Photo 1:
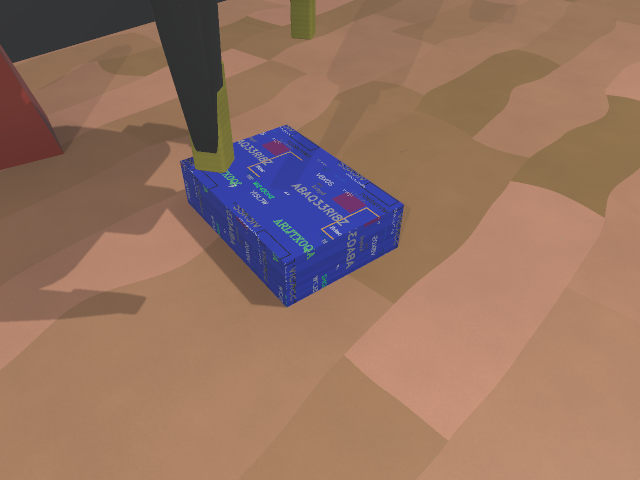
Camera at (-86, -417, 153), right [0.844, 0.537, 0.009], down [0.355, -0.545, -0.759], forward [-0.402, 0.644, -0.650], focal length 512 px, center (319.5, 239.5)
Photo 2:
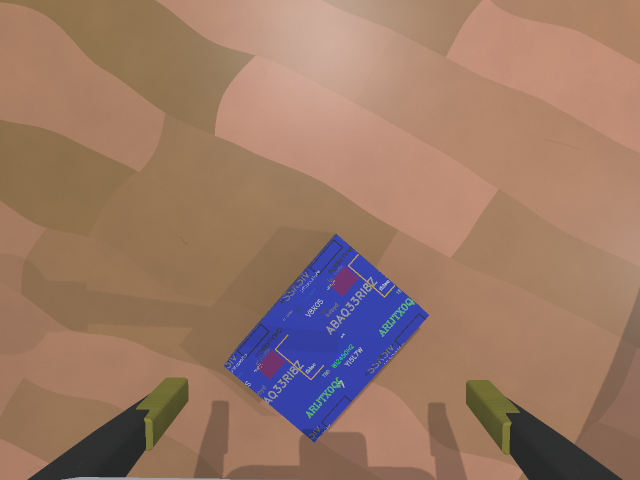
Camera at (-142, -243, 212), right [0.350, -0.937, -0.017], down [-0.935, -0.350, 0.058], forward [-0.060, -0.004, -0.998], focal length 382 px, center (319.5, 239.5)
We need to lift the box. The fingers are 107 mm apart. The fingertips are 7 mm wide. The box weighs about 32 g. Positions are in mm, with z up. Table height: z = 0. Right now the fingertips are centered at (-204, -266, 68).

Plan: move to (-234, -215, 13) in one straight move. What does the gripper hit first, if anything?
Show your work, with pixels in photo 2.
Path of the gripper's tip: (326, 391) to (217, 361)
Height above the table: 68 mm to 13 mm
After 66 mm, a finger hits the box at (354, 358).
Answer: The box
